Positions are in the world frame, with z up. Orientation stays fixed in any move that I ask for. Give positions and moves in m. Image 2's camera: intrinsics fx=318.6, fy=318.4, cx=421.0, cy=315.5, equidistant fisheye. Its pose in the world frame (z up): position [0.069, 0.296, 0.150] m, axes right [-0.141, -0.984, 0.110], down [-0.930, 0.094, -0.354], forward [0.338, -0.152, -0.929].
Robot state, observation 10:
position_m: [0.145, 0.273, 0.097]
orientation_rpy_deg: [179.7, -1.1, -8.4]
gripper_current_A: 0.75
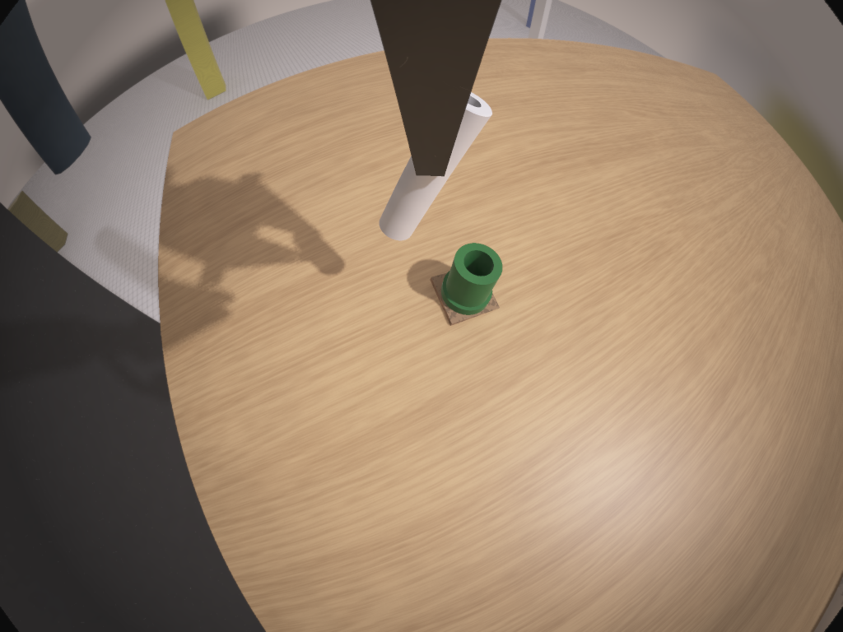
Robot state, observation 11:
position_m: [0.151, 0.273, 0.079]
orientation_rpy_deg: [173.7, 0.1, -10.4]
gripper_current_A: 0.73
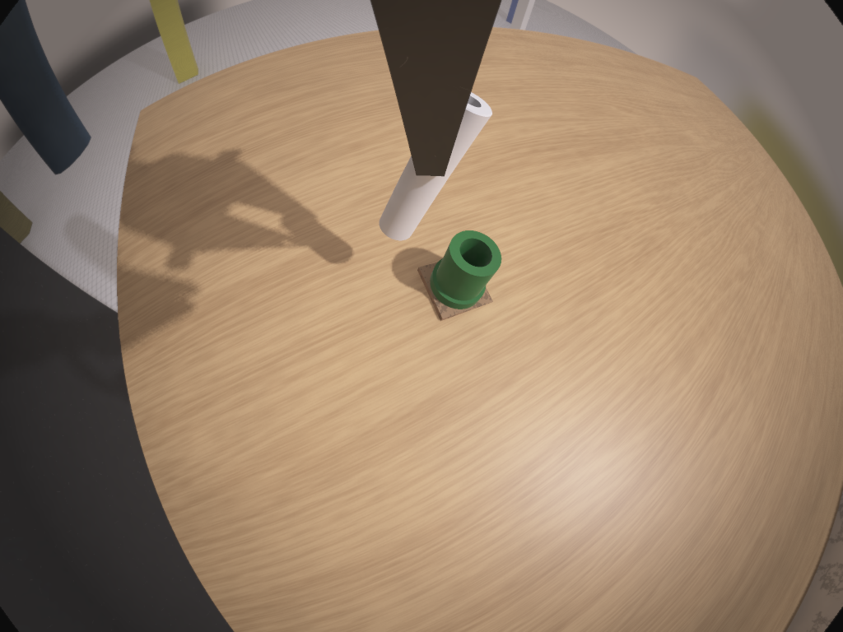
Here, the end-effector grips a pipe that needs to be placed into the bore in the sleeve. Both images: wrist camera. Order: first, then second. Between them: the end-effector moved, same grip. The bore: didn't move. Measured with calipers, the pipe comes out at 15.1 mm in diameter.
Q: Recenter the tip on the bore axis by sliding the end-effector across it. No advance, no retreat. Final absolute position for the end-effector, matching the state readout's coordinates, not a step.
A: [0.141, 0.237, 0.076]

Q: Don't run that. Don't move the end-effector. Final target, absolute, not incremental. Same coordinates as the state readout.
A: [0.151, 0.273, 0.079]
